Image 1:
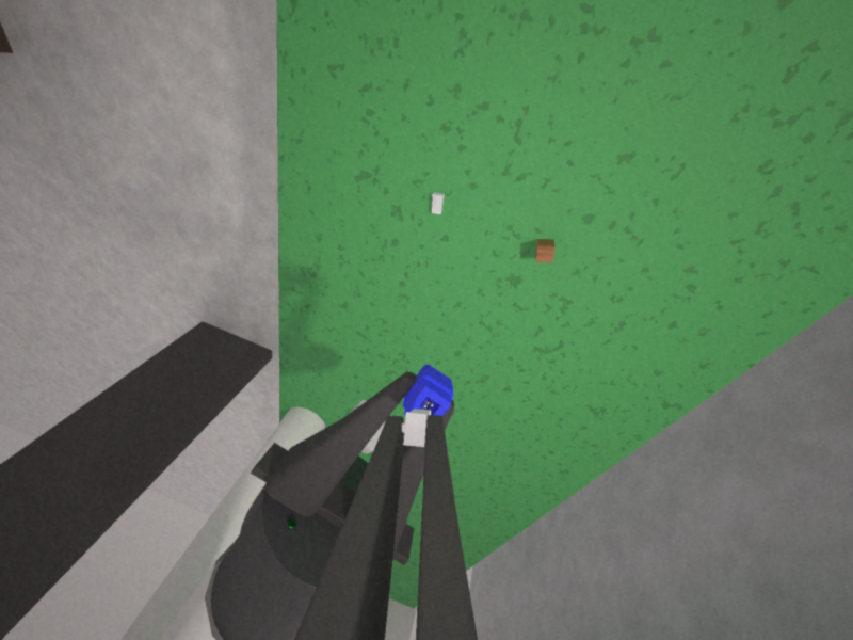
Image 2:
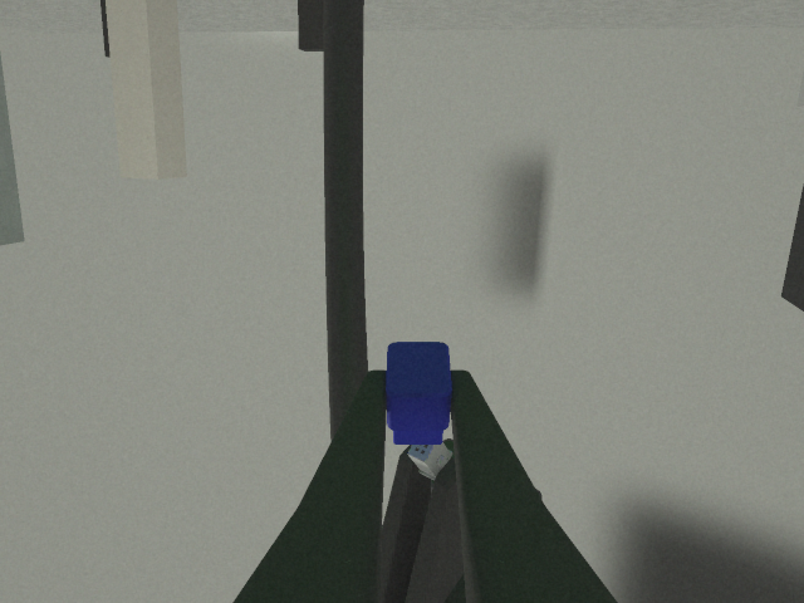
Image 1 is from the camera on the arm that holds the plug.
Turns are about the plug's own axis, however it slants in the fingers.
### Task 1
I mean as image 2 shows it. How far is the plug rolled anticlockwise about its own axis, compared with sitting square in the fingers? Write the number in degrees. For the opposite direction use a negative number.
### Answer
6

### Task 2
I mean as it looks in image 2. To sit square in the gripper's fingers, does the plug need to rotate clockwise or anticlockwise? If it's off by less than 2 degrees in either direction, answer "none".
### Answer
clockwise
